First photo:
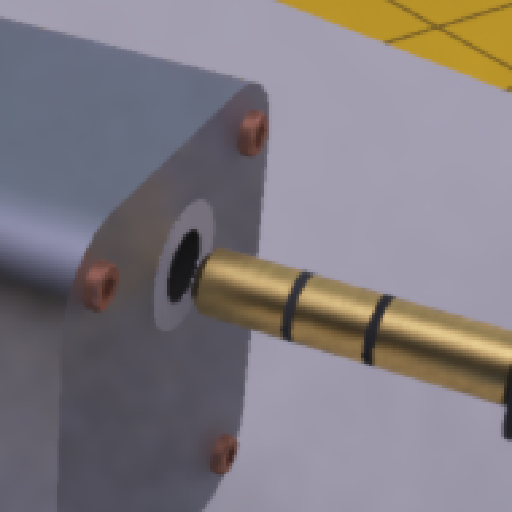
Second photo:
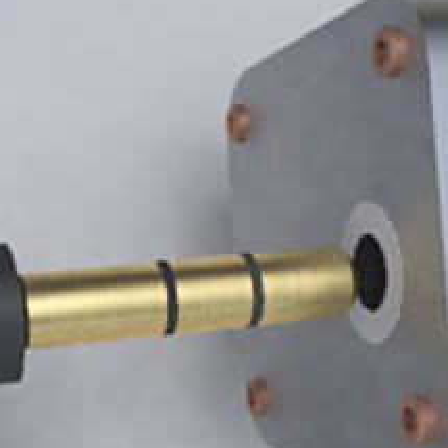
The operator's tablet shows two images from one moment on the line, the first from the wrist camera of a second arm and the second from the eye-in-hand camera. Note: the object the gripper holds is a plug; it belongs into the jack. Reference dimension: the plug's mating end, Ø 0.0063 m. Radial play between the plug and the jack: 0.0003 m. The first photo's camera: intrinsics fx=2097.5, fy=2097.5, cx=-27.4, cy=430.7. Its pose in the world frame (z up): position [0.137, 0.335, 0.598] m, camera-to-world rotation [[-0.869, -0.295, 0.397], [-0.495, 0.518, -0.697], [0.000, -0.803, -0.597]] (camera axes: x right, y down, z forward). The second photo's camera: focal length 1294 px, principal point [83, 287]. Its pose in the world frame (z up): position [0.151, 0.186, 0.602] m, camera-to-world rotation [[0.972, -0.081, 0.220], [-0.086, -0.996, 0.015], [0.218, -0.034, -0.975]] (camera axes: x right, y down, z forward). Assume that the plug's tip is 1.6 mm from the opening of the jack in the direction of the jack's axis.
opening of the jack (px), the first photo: [183, 266]
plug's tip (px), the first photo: [201, 278]
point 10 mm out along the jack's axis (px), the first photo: [286, 296]
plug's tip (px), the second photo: [347, 280]
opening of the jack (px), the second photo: [370, 272]
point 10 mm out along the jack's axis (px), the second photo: [262, 280]
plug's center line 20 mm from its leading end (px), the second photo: [127, 301]
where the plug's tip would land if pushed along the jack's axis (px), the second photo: [365, 279]
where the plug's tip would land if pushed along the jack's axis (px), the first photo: [185, 273]
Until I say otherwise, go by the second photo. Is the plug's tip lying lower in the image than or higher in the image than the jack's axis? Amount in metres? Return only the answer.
0.001 m lower
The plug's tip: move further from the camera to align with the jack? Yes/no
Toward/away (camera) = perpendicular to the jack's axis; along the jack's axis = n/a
no
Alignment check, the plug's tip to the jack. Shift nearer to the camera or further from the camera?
nearer
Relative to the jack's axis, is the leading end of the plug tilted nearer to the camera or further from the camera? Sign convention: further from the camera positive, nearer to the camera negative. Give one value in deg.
0
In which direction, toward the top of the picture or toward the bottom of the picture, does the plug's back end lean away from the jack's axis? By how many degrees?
1 degree down
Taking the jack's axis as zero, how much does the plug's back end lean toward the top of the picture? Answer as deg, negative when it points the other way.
-1
